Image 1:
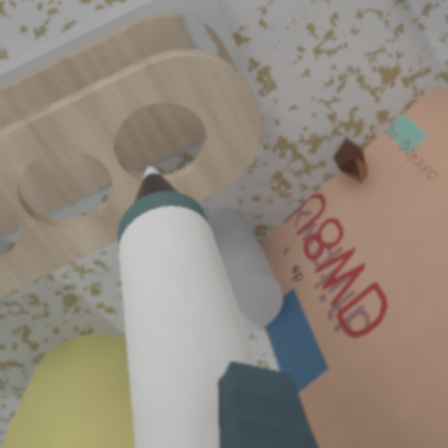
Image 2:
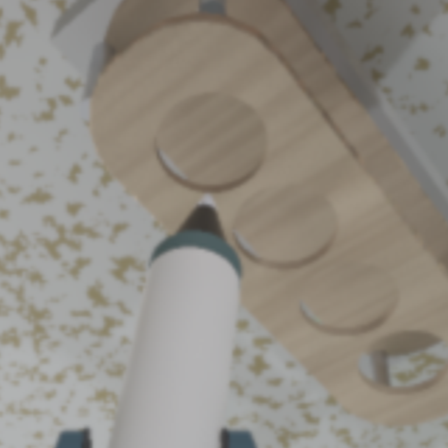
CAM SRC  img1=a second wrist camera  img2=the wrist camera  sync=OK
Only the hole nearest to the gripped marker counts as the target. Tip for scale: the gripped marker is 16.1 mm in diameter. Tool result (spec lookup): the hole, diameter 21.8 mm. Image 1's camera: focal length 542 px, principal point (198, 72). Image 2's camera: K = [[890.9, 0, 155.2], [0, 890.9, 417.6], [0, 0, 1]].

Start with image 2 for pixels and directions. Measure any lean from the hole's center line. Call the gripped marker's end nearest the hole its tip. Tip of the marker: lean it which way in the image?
Left
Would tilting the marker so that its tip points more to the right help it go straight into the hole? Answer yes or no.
no
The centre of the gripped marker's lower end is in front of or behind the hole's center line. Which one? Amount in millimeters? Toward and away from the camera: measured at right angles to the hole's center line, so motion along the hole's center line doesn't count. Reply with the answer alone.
behind, 4 mm
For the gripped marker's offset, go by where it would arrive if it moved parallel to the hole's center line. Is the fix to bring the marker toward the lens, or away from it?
Toward the lens, 4 mm.
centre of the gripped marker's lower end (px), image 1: (150, 170)
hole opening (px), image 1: (161, 144)
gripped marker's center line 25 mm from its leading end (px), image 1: (166, 245)
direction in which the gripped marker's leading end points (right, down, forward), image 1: [-0.19, -0.35, 0.92]
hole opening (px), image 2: (211, 145)
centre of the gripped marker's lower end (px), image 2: (207, 197)
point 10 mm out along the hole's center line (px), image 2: (209, 174)
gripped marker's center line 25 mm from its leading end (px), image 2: (192, 284)
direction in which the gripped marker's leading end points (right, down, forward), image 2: [0.14, -0.75, 0.65]
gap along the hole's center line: 12 mm
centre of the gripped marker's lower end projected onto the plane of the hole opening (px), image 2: (209, 162)
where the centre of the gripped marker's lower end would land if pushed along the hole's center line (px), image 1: (145, 141)
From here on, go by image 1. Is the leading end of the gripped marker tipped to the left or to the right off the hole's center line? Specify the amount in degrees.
left, 1°
